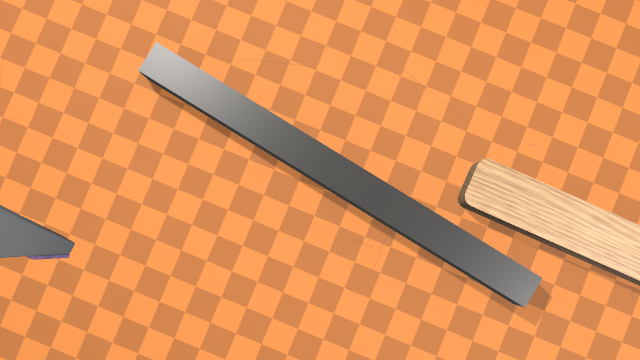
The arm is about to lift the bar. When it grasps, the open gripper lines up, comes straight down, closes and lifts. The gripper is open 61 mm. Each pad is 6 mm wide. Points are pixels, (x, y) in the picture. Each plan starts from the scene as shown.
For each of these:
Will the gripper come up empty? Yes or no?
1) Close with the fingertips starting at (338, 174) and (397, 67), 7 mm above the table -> Yes
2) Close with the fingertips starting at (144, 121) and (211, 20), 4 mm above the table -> No
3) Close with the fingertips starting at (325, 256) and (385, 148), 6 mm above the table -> No
